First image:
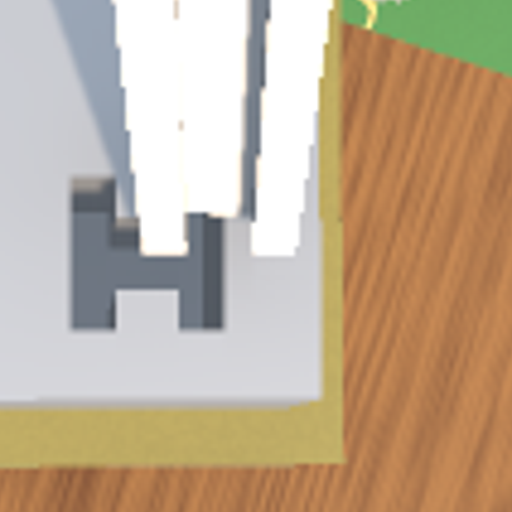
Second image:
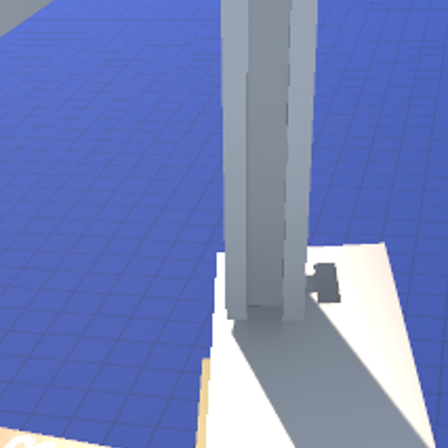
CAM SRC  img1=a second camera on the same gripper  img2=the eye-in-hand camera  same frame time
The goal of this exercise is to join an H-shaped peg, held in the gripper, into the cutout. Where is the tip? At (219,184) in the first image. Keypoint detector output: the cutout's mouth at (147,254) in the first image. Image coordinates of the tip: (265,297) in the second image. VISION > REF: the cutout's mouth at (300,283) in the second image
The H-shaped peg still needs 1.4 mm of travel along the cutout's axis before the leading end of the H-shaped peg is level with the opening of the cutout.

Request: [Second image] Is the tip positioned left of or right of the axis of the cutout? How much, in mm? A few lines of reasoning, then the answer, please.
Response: Tip at (265,297), cutout at (300,283)
Gap along the axis ≈ 1.4 mm
Pushed straight in, it lands at (265,304)
Its miss has a component of 36.0 px left
Scale that way ≈ 6.06 px/mm
Offset = 36.0 / 6.06 = 5.9 mm
So: 5.9 mm left
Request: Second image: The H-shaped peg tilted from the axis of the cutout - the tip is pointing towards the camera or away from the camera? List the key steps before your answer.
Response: Tip at (265,297)
30 mm back along its center line: (267,142)
If it were straight, that would be at (253,127)
The difference has a component of 13.0 px towards the camera
At about 2.69 px/mm, that's 13.0 / 2.69 = 4.8 mm
Its top leans asin(4.8 / 30) = 9° that way, so its tip points away from the camera
So: Away
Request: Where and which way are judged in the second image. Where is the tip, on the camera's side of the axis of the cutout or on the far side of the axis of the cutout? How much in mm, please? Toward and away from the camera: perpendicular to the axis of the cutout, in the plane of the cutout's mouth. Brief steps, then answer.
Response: Tip at (265,297), cutout at (300,283)
Gap along the axis ≈ 1.4 mm
Pushed straight in, it lands at (265,304)
Its miss has a component of 18.5 px towards the camera
Scale that way ≈ 3.31 px/mm
Offset = 18.5 / 3.31 = 5.6 mm
So: 5.6 mm to the camera's side
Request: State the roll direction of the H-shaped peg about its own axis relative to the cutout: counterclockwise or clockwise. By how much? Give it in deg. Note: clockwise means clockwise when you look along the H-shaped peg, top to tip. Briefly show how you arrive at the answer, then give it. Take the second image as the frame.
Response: Across its tip, its midline runs from (231,296) to (298,297)
Matched to the cutout, that would run from (231,297) to (298,297)
So it's rolled about 2° clockwise
So: 2 degrees clockwise
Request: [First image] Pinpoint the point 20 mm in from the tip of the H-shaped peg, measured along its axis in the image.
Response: (220,106)
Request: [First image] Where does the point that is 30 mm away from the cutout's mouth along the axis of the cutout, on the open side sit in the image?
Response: (165,211)
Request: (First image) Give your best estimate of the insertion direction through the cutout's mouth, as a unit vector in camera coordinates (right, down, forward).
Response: [-0.05, 0.06, 1.00]
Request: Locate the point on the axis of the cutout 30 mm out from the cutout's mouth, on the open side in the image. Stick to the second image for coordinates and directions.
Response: (291,118)
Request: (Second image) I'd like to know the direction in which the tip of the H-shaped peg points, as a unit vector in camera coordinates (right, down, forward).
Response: [0.00, 0.84, 0.55]
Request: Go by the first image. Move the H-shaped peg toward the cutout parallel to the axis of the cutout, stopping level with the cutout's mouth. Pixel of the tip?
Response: (218,186)
